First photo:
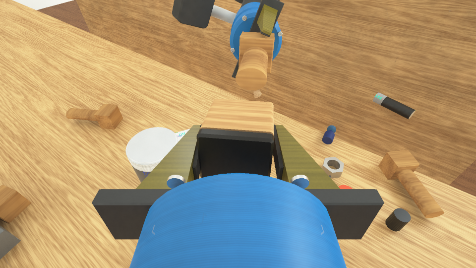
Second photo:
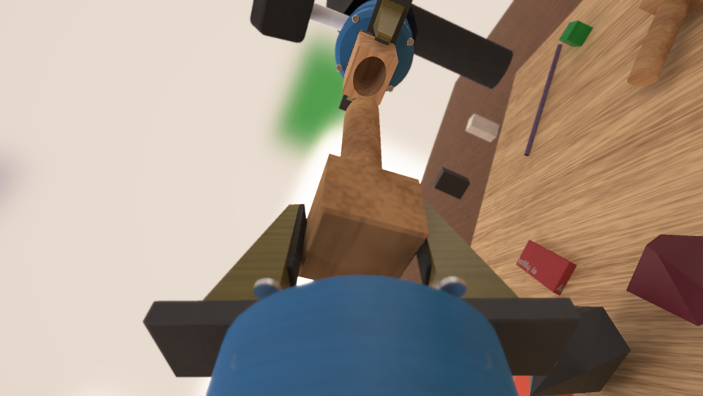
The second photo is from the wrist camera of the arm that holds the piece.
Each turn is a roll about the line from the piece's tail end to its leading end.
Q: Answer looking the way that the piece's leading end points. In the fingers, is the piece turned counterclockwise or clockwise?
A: clockwise
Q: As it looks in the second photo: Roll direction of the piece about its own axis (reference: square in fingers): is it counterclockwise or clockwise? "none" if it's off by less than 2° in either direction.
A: clockwise
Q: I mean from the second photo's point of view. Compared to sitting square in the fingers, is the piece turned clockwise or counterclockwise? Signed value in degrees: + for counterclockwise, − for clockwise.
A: -19
